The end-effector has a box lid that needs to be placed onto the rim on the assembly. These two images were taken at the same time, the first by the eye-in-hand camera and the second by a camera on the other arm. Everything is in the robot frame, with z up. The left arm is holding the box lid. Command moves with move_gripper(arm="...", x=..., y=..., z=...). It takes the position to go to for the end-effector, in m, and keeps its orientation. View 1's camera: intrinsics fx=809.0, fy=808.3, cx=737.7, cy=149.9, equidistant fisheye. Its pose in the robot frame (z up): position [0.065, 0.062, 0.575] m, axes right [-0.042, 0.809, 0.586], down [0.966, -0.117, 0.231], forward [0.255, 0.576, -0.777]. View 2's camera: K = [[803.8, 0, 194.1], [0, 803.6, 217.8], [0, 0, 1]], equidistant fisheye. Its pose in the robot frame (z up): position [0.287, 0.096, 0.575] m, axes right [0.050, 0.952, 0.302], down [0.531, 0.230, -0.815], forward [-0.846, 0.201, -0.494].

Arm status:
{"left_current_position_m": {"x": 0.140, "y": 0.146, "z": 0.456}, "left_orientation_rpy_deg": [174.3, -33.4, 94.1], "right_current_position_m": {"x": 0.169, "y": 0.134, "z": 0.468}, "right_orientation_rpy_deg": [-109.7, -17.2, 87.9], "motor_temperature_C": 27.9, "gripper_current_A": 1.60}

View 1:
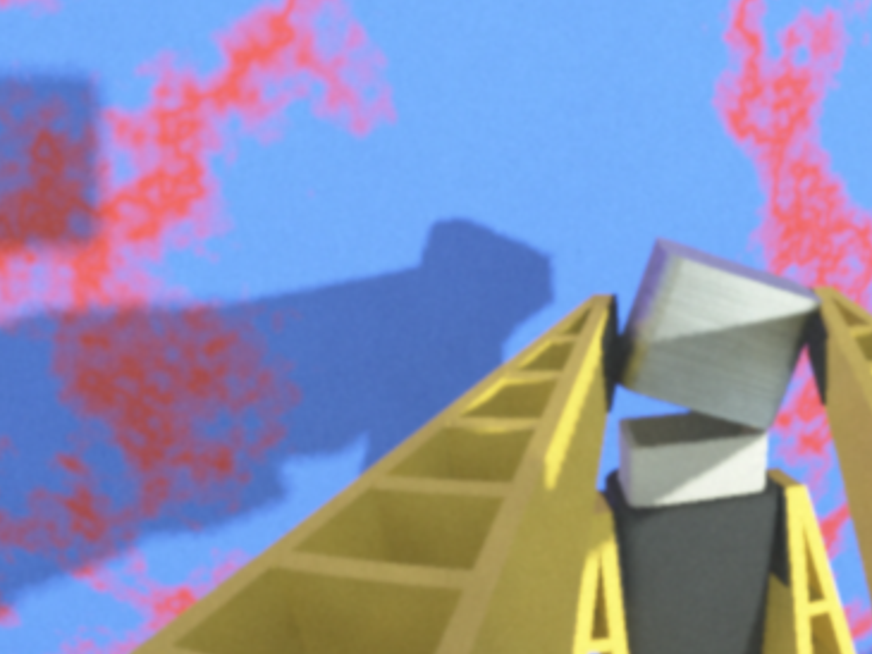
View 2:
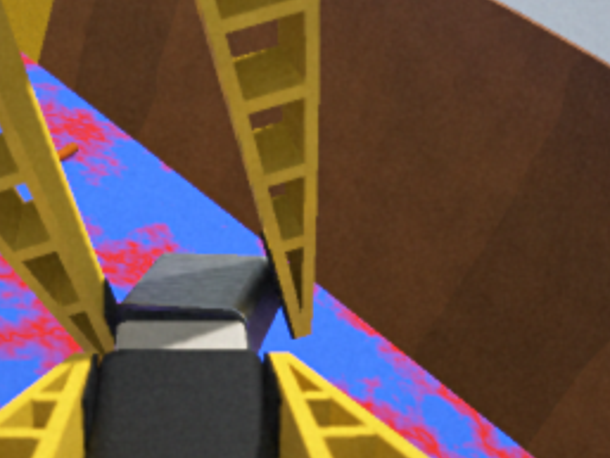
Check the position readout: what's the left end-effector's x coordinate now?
0.140

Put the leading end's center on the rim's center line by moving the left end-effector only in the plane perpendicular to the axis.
move_gripper(arm="left", x=0.140, y=0.145, z=0.458)
